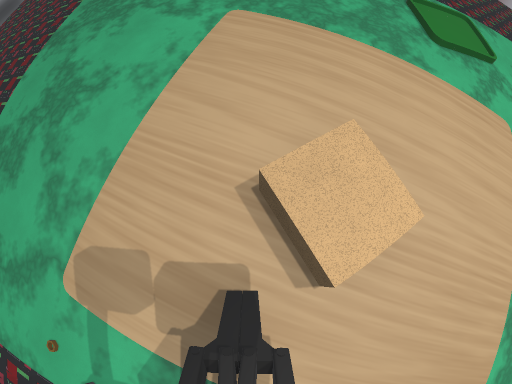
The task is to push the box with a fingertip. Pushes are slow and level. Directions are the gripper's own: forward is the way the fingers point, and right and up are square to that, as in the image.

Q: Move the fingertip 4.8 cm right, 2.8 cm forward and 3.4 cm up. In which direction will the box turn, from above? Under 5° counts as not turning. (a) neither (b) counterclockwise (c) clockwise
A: a

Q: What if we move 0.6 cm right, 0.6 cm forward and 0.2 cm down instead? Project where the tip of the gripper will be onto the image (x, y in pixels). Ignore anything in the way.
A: (252, 294)

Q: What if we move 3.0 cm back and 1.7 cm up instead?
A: (237, 315)
